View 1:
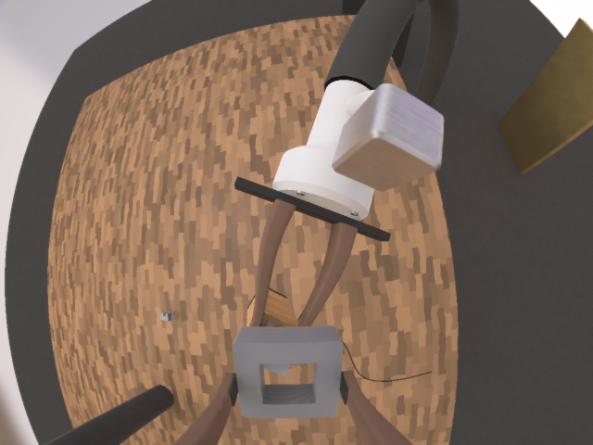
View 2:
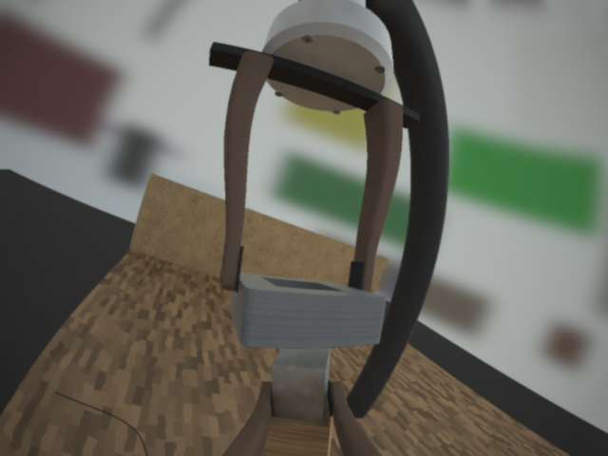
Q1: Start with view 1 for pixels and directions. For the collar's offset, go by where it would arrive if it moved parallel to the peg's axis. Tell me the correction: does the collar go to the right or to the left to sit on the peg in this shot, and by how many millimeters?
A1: To the left, 4.8 millimeters
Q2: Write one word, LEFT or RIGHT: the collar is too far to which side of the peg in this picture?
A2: RIGHT
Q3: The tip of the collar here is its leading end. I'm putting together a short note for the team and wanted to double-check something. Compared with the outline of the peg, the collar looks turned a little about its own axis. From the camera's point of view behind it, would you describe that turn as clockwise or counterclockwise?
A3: Counterclockwise
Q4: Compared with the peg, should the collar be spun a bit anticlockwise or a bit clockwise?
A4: clockwise
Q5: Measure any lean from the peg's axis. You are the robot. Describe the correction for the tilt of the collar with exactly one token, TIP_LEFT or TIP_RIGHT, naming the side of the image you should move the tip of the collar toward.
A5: TIP_LEFT
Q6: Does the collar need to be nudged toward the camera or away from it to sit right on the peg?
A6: Away from it
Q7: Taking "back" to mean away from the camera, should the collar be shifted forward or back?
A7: back
